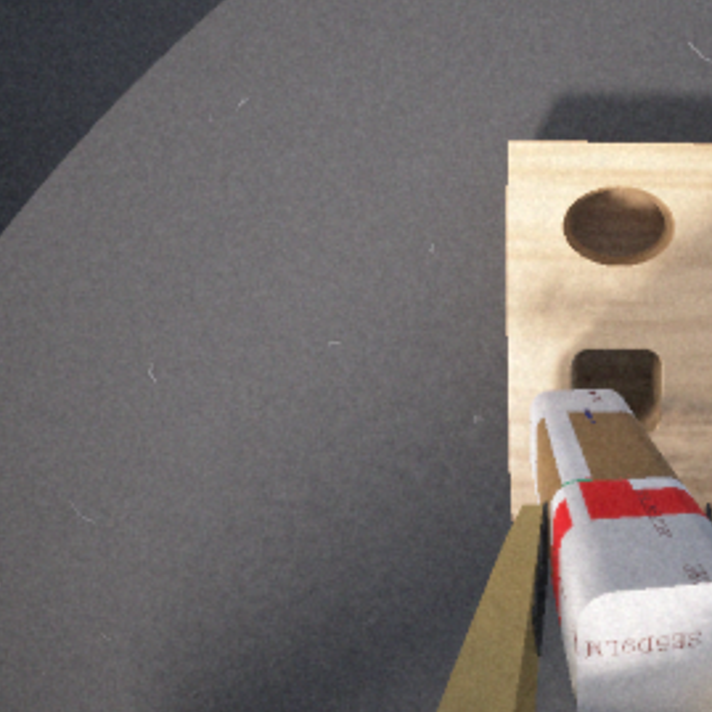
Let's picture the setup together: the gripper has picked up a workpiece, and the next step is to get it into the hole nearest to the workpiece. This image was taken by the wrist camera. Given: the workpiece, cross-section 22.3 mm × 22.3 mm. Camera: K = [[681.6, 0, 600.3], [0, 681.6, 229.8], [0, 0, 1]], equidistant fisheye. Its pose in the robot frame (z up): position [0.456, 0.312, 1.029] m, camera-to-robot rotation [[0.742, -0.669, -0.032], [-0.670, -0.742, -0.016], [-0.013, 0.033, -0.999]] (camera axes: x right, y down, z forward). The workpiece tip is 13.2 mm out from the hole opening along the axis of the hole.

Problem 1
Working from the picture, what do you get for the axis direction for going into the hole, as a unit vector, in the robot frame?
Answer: [0.00, 0.00, -1.00]
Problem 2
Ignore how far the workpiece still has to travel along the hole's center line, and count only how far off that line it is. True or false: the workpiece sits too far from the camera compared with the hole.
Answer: True
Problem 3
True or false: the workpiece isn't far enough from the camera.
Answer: False
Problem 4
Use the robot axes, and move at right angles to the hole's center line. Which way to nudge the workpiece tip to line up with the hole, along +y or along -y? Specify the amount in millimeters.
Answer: -y, 1 mm
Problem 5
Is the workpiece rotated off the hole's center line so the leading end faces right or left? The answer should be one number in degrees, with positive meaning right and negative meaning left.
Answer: -10
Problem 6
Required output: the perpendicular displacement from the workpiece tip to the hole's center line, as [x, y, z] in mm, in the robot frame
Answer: [11.7, -1.4, 0.0]
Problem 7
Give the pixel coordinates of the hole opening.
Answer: (617, 392)
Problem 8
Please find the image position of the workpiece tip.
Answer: (577, 434)
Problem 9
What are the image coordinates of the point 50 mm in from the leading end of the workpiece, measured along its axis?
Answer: (613, 524)
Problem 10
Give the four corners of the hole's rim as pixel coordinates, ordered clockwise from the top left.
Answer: (572, 349), (662, 349), (660, 434), (572, 433)
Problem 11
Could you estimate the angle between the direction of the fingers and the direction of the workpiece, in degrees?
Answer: 28°
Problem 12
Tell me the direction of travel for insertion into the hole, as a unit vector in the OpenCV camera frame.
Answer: [0.01, -0.03, 1.00]
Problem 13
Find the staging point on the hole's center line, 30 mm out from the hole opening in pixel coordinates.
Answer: (618, 429)
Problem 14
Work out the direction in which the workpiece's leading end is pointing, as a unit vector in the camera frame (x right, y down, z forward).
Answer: [-0.16, -0.03, 0.99]
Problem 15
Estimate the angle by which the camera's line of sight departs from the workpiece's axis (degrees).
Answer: 20°
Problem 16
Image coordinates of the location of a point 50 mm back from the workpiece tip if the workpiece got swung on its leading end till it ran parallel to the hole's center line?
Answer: (563, 527)
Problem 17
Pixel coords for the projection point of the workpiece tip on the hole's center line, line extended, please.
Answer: (617, 407)
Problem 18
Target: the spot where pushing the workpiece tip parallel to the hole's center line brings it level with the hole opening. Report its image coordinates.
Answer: (579, 417)
